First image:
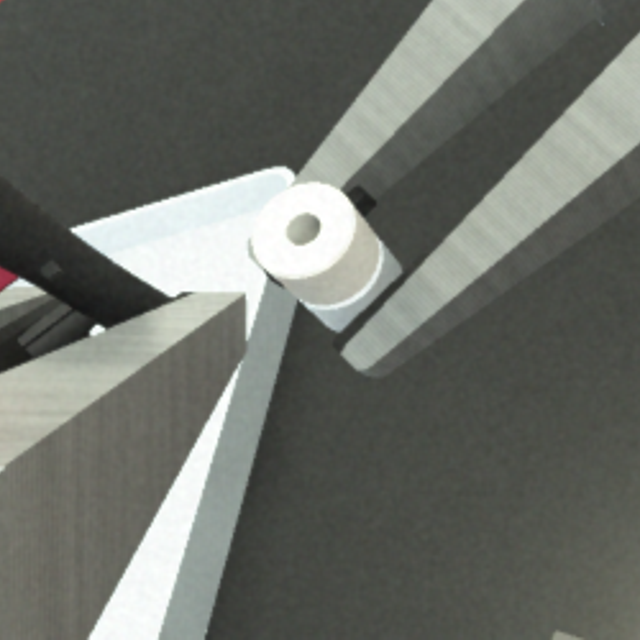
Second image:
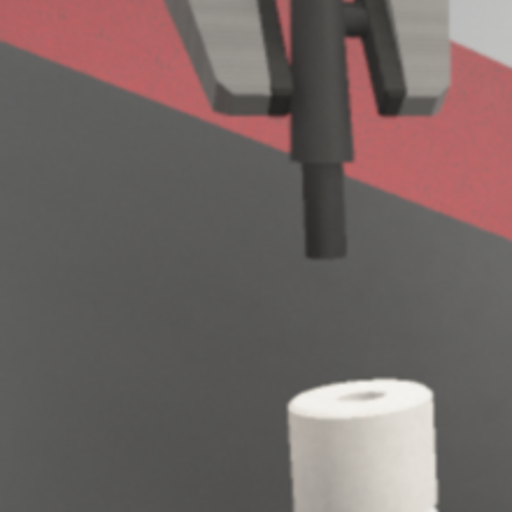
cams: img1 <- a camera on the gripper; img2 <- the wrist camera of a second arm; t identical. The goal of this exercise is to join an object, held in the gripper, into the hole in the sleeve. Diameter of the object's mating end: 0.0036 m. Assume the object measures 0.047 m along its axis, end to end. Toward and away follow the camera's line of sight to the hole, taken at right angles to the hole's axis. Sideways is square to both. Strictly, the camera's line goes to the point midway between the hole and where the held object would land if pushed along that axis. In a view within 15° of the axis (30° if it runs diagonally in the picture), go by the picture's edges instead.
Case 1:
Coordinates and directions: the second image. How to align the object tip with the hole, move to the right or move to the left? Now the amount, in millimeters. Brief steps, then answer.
Tip at [326, 256], hole at [361, 395]
Gap along the axis ≈ 10.1 mm
Pushed straight in, it lands at [332, 355]
Its miss has a component of 27.0 px to the left
Scale that way ≈ 12.12 px/mm
Offset = 27.0 / 12.12 = 2.2 mm
Final answer: 2.2 mm right
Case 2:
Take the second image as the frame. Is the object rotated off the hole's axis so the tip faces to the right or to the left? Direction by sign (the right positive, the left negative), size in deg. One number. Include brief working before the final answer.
Tip at [326, 256]
20 mm back along its center line: [318, 55]
If it were straight, that would be at [314, 55]
The difference has a component of 4.3 px to the right
At about 11.96 px/mm, that's 4.3 / 11.96 = 0.4 mm
Its back end leans asin(0.4 / 20) = 1° that way, so its tip points to the left
Final answer: -1
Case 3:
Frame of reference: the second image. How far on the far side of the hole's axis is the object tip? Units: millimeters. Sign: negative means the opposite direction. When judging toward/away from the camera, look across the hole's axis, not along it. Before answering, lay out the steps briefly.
The second image: tip at [326, 256], hole at [361, 395]
The first image: tip at [218, 365], hole at [303, 228]
Let g be the gap along the axis, d the offset away from the second image's camera, and s the offset to the right in the second image
s ≈ -2.2 mm
In the second image it looks 14.2 mm out along the axis: 0.97 g + 0.25 d = 14.2
In the first image it looks -14.0 mm across the axis (right is positive): -0.86 d - 0.51 s = -14.0
Solving: g = 10.1 mm, d = 17.6 mm
Final answer: 17.6
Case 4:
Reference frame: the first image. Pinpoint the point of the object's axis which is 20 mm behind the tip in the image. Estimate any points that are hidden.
[126, 305]
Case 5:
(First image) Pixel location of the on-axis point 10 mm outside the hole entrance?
[272, 196]
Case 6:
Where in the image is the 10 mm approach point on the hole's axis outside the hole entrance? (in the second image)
[355, 286]
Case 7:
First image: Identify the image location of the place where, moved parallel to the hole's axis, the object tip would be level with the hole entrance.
[254, 389]
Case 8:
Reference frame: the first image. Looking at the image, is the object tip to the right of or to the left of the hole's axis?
left
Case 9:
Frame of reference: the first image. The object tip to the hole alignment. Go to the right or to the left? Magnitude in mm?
1.4 mm right
